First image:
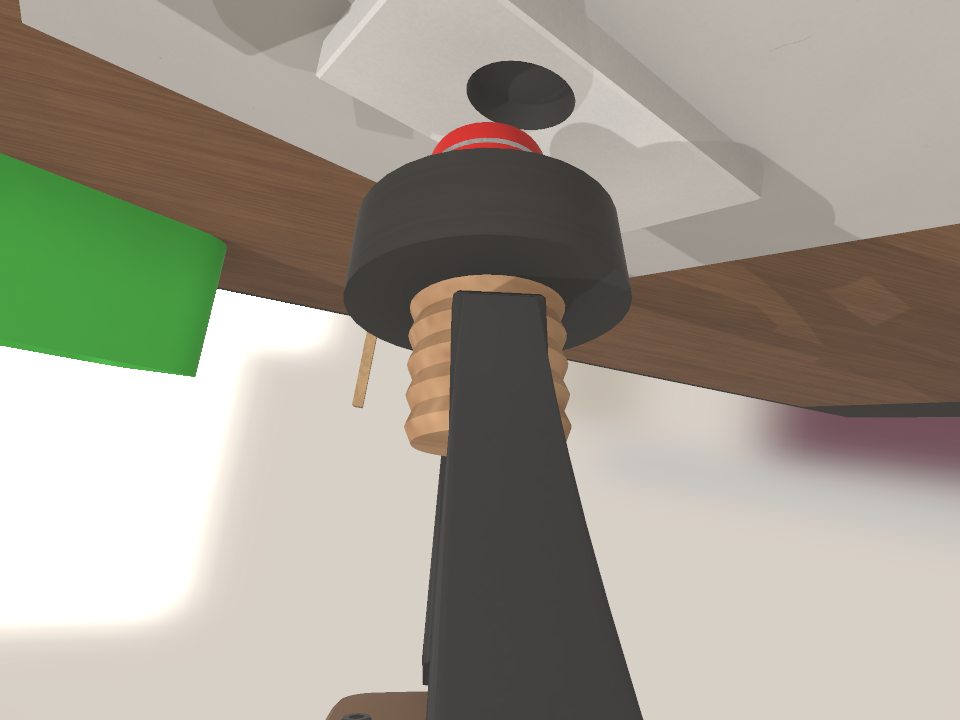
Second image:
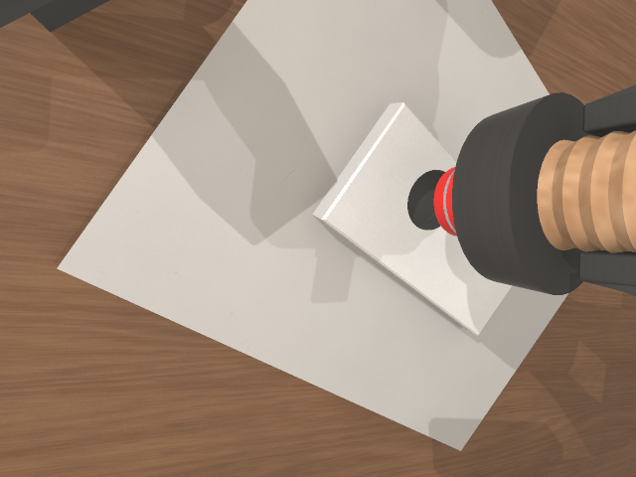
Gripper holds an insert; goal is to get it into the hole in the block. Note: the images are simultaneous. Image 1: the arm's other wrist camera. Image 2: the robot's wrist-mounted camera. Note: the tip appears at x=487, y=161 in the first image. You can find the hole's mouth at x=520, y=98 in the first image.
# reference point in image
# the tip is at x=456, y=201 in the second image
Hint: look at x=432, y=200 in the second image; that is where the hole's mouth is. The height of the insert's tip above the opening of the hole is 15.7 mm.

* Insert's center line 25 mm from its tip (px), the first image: x=487, y=277
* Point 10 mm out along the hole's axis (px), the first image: x=512, y=144
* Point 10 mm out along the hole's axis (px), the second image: x=452, y=205
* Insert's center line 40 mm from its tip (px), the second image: x=606, y=193
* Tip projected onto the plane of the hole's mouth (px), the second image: x=424, y=194
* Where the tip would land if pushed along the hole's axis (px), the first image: x=500, y=88
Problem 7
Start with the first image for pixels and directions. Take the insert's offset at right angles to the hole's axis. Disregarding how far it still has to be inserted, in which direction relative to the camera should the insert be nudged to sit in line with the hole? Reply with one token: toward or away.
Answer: away
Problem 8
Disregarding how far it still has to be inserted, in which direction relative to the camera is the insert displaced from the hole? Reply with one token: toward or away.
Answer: toward
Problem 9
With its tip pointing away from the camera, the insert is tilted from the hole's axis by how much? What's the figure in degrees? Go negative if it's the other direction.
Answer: +12
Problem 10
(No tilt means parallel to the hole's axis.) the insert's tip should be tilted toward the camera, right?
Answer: yes
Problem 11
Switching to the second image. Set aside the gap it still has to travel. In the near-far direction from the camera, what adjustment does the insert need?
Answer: Move it farther from the camera.
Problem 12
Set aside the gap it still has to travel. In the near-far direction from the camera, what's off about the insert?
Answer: It's too near the camera.
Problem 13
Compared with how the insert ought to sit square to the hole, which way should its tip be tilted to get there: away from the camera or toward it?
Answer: Away from the camera
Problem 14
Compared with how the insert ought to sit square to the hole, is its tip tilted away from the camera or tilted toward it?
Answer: Toward it
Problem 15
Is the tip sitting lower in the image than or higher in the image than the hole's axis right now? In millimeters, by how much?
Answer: Higher, 1.4 mm
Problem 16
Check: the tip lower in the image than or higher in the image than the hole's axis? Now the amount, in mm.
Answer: Higher, 1.4 mm
